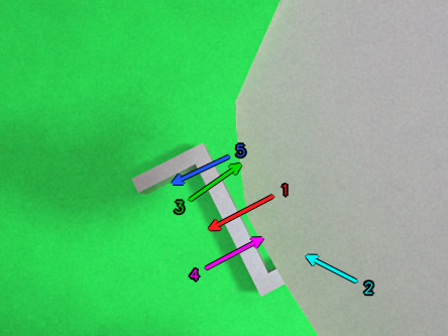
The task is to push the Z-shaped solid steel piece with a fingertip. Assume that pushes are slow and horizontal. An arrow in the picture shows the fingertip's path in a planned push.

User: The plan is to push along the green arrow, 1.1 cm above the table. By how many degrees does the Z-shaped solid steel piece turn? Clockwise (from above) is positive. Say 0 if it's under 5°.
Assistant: 23
